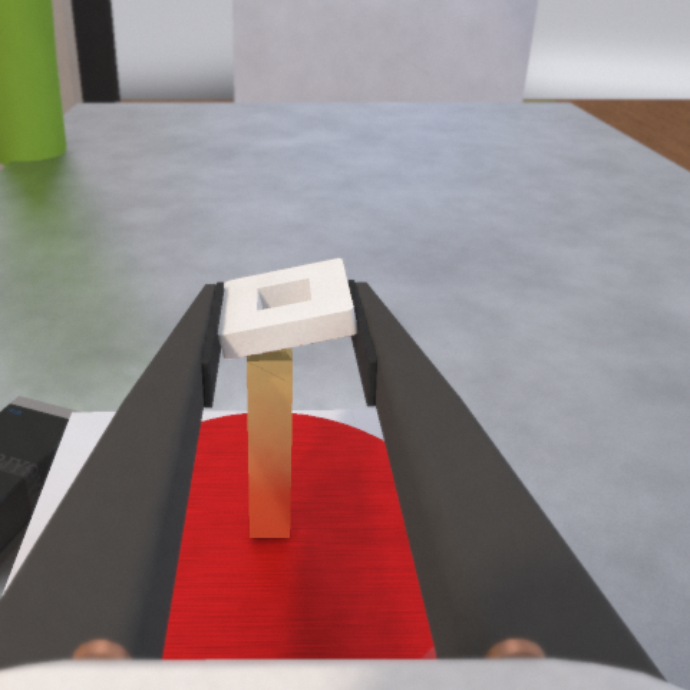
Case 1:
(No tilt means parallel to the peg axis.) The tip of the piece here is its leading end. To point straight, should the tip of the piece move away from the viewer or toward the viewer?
away

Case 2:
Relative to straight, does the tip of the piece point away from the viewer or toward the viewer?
toward

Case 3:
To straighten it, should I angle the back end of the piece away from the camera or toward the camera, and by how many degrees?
Toward the camera, 3 degrees

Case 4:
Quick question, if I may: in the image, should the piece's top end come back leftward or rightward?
It should come back 13° rightward.

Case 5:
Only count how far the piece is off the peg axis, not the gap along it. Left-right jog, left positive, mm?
4.6 mm
